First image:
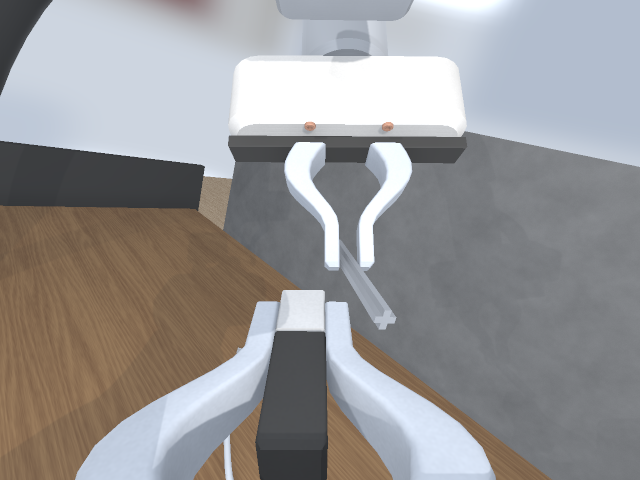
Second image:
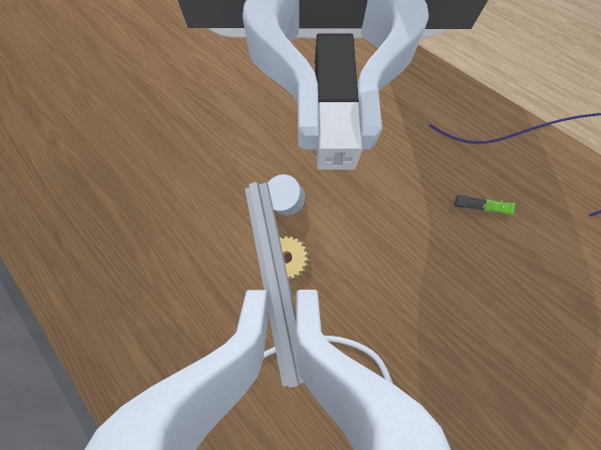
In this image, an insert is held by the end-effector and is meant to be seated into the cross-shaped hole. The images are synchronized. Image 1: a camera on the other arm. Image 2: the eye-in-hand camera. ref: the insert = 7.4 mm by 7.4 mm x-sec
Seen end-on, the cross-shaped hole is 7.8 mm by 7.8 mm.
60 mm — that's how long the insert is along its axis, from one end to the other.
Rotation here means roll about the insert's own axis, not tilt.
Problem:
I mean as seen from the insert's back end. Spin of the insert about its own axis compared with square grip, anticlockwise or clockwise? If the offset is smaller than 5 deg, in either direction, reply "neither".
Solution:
Anticlockwise

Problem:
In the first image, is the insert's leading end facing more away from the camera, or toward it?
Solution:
Toward

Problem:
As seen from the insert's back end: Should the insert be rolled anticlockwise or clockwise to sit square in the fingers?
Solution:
Clockwise

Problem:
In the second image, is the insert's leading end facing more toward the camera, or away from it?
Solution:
Away
